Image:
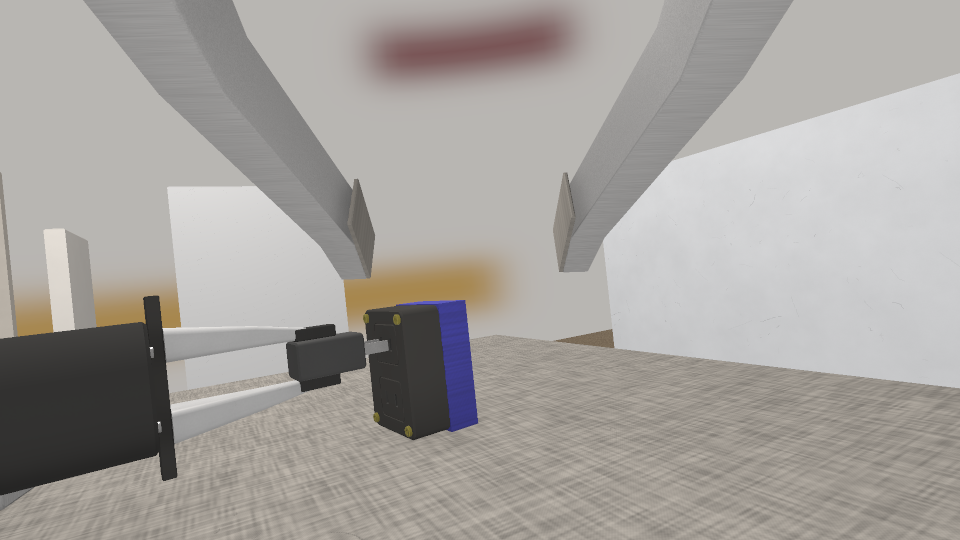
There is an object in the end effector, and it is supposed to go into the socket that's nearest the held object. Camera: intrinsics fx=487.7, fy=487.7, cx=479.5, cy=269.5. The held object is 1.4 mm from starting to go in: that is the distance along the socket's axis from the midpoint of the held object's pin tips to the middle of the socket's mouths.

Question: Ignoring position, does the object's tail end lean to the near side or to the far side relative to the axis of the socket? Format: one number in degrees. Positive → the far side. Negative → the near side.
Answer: 0

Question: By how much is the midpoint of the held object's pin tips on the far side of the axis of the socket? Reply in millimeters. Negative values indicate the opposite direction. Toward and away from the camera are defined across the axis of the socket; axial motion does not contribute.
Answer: -0.1

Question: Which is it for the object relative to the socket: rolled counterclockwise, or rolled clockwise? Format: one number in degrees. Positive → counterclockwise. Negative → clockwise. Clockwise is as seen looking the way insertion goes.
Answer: 0

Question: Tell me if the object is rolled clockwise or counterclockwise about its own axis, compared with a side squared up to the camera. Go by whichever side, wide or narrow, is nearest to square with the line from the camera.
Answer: clockwise

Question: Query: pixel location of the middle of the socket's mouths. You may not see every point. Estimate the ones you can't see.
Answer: x=385, y=344

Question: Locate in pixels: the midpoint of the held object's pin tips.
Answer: x=383, y=344

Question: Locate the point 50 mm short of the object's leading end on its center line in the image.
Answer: x=299, y=360

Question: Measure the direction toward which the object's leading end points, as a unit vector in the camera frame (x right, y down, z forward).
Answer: [0.81, -0.08, 0.59]

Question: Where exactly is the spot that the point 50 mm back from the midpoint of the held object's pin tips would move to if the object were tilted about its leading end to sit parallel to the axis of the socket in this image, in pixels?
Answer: x=299, y=360

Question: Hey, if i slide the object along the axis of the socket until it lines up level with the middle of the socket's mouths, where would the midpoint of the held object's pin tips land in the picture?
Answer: x=385, y=344
